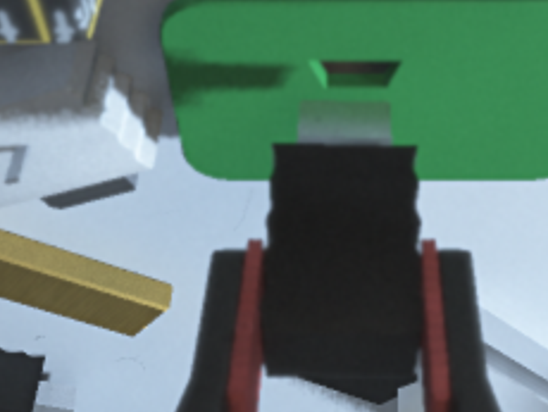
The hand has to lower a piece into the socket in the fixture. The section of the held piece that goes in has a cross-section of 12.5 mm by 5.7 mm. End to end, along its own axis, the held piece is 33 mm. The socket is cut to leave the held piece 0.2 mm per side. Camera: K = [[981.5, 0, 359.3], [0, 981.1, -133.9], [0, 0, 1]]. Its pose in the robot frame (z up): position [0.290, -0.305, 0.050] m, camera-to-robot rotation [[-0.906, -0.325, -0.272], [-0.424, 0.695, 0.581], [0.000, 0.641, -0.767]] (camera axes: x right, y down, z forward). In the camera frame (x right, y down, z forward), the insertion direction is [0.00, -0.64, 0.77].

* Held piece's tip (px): (344, 112)
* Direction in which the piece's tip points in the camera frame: [0.00, -0.64, 0.77]
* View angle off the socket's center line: 52°
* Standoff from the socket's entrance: 7 mm
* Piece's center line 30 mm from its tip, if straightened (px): (341, 327)
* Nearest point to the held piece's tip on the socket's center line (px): (355, 114)
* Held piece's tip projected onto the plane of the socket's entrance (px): (345, 73)
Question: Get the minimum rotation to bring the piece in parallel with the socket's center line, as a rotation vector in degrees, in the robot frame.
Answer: [0, 0, 0]
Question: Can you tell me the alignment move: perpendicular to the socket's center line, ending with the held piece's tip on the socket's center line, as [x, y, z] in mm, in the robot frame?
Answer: [-1.6, -0.3, 0.0]
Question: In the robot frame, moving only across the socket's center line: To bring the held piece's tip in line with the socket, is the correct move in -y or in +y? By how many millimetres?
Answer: 0 mm
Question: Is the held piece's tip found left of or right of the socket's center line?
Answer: Left
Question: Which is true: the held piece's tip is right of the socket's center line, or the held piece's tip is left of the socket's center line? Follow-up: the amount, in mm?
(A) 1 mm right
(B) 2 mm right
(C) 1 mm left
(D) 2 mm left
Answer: D
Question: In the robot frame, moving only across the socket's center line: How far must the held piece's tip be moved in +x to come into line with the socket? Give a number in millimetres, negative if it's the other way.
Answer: -2
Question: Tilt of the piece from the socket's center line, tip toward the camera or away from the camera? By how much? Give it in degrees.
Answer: 0°
